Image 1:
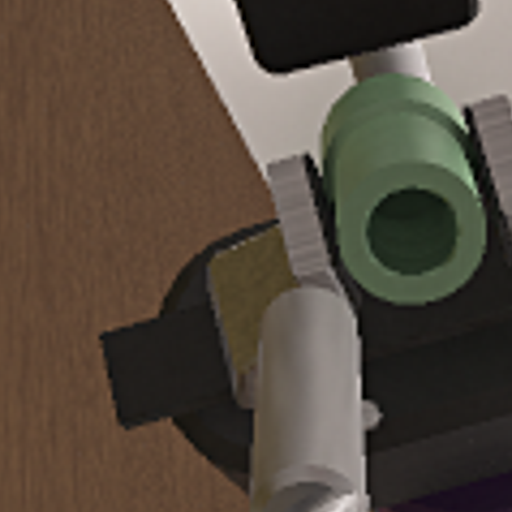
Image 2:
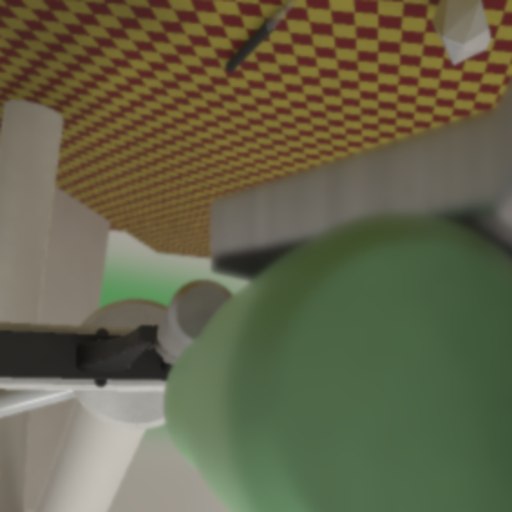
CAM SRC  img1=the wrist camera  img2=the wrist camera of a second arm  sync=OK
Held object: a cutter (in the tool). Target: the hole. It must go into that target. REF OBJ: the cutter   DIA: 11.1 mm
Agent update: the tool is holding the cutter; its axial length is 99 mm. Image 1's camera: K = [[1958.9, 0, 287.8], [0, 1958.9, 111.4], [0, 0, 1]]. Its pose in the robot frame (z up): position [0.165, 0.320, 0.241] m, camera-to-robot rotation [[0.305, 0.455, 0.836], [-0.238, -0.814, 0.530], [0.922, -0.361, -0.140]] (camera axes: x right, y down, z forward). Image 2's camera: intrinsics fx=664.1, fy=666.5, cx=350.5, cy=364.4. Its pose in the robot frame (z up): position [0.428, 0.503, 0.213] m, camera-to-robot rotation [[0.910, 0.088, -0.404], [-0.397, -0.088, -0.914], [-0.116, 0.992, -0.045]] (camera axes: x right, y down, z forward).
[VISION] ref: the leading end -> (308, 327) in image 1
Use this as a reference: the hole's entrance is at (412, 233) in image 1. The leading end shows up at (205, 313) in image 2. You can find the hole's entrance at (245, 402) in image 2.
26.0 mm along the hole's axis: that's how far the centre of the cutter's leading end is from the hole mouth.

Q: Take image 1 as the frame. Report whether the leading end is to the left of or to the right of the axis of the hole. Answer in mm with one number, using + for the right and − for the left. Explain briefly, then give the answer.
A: Leading end at (308, 327), hole at (412, 233)
Gap along the axis ≈ 26.0 mm
Pushed straight in, it lands at (306, 258)
Its miss has a component of 107.5 px to the left
Scale that way ≈ 7.88 px/mm
Offset = 107.5 / 7.88 = 13.6 mm
=> -13.6
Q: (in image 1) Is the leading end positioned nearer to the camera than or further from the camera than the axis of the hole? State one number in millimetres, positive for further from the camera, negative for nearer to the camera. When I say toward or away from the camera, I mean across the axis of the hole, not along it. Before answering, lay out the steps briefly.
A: Image 1: leading end at (308, 327), hole at (412, 233)
Image 2: leading end at (205, 313), hole at (245, 402)
Let g be the gap along the axis, d the offset away from image 1's camera, and s the offset to the right in image 1
s ≈ -13.6 mm
In image 1 it looks 8.2 mm out along the axis: 0.3 g + 0.95 d + 0.09 s = 8.2
In image 2 it looks 6.4 mm out along the axis: 0.22 g - 0.96 d - 0.17 s = 6.4
Solving: g = 26.0 mm, d = 1.7 mm
=> 1.7
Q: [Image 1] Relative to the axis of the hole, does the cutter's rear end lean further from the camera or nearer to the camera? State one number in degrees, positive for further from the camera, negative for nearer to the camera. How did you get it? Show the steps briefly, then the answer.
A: If it were straight, the cutter would be seen about 20° from end-on
It's seen about 24° from end-on
Its rear end leans 24 - 20 = 4° further from the camera, so its leading end points nearer to the camera
=> 4
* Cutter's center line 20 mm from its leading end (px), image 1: (308, 405)
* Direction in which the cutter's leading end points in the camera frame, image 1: [0.01, -0.30, 0.95]
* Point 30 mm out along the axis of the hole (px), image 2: (204, 402)
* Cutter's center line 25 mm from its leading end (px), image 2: (192, 326)
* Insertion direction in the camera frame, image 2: [0.37, -0.05, -0.93]
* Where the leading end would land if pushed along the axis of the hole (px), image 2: (241, 287)
